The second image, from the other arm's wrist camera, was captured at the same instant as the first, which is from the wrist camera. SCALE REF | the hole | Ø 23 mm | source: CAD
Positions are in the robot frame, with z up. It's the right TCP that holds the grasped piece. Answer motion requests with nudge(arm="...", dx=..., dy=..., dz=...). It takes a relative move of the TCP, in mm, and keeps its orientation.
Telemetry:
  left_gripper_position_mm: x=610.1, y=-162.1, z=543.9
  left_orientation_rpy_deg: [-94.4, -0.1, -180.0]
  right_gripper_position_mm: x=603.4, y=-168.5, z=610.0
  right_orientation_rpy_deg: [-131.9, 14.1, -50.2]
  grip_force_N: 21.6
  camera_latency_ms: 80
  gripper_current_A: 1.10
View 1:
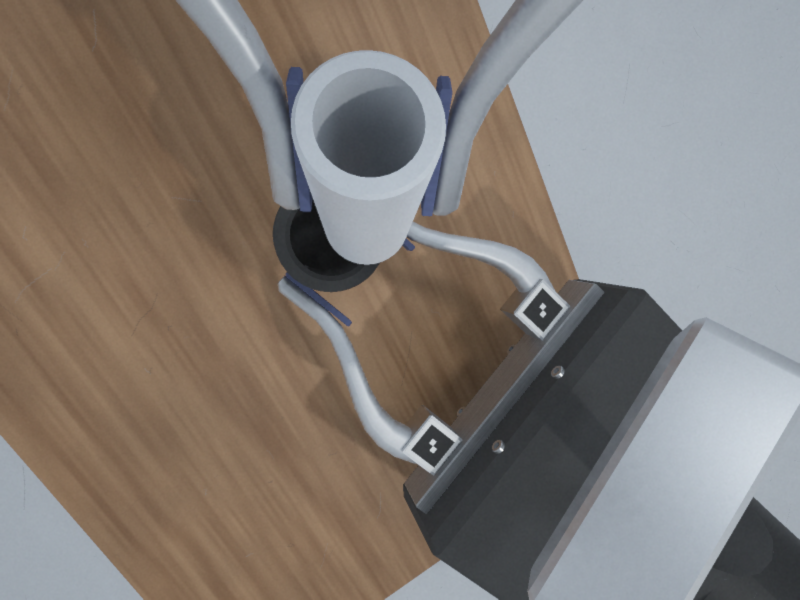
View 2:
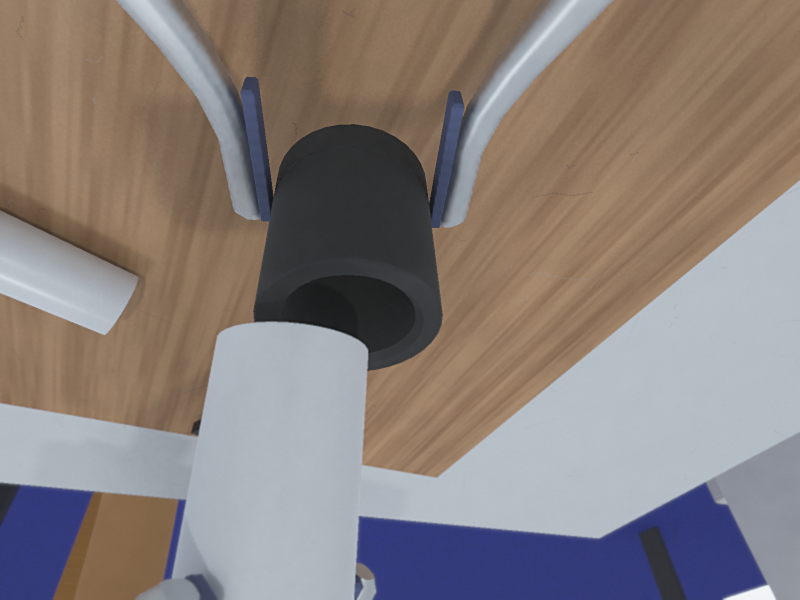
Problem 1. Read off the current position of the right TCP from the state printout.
x=603.4, y=-168.5, z=610.0
